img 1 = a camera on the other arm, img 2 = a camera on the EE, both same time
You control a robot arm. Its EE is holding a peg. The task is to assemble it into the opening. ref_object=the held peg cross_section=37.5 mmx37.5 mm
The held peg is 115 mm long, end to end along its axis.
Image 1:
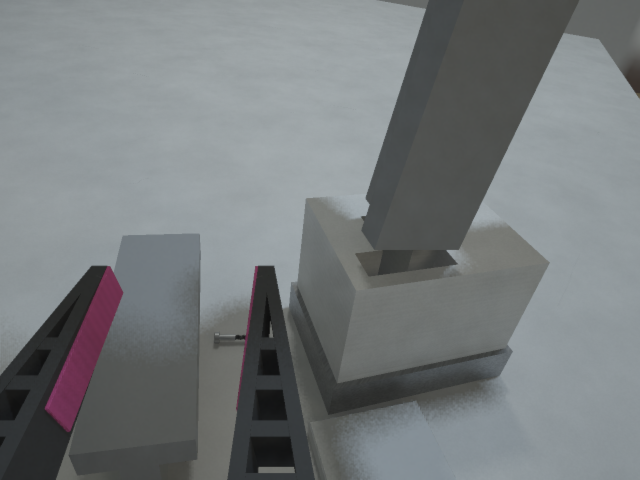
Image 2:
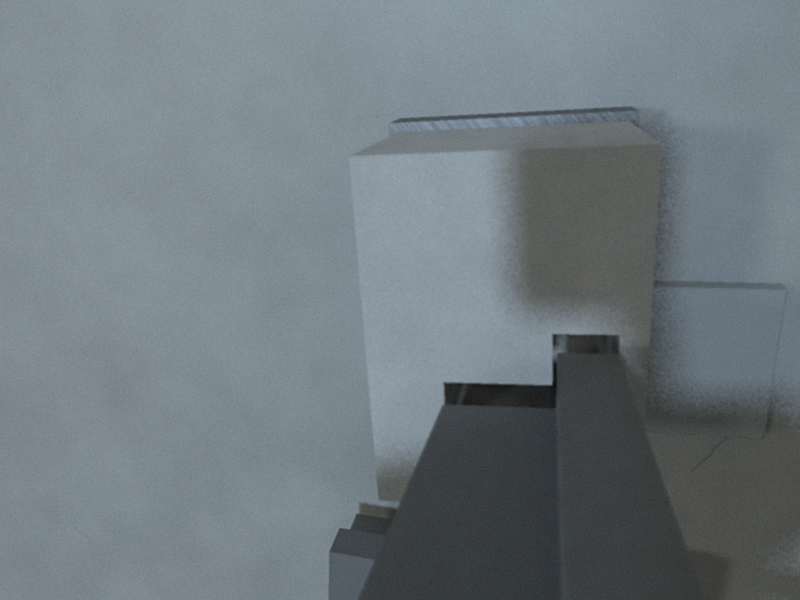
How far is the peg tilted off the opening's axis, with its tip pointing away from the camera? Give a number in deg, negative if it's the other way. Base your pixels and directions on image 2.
8

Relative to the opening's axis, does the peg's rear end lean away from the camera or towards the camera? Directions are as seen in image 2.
towards
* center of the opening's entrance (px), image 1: (393, 240)
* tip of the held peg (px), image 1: (396, 222)
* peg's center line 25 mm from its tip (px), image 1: (417, 166)
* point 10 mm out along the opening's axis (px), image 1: (398, 220)
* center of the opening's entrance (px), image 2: (528, 411)
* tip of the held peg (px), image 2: (527, 434)
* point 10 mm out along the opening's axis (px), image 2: (527, 433)
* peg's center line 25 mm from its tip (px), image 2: (523, 486)
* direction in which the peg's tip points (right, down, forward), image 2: [0.21, -0.20, 0.96]
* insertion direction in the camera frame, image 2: [0.19, -0.33, 0.93]
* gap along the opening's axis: 0.009 m
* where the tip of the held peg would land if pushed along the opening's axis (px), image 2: (528, 414)
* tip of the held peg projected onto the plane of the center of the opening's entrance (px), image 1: (392, 240)

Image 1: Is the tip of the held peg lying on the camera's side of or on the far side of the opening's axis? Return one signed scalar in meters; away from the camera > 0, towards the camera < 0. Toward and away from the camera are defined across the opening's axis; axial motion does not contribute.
0.000
